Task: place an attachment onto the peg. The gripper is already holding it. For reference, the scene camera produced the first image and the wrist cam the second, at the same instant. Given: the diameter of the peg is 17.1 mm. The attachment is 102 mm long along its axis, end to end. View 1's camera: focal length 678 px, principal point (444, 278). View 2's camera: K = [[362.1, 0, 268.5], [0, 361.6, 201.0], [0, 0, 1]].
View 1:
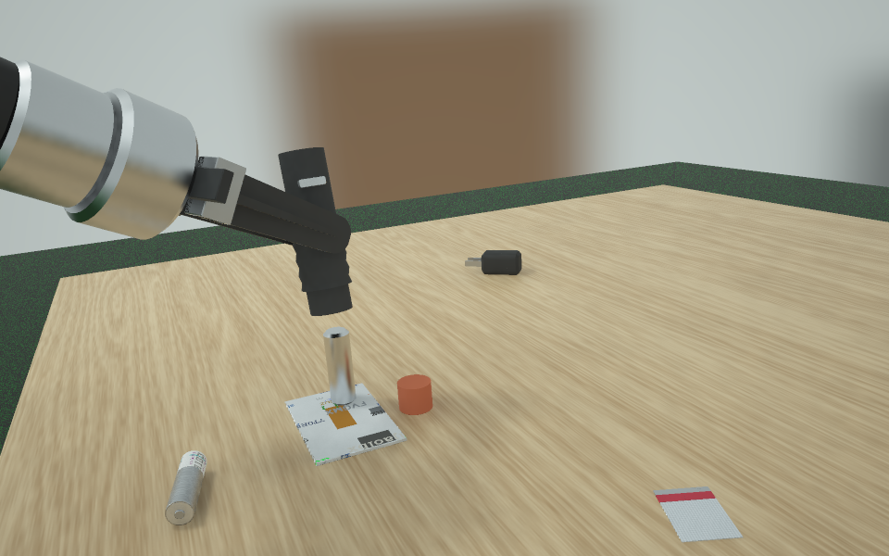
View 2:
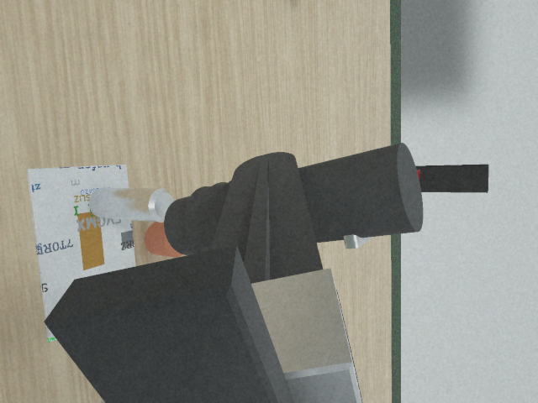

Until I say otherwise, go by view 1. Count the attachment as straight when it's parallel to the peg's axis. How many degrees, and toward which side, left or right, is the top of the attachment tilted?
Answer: 4 degrees, left

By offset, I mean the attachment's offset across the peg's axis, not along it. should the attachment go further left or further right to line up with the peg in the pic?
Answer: further right

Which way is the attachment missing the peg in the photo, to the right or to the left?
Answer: It's missing it to the left.

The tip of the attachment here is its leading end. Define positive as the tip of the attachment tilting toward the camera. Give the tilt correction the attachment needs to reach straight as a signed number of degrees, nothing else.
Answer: -10

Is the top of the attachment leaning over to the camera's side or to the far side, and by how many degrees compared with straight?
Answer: To the far side, 10 degrees.

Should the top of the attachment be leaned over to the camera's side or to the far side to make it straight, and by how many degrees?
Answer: To the camera's side, 10 degrees.

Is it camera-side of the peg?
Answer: Yes.
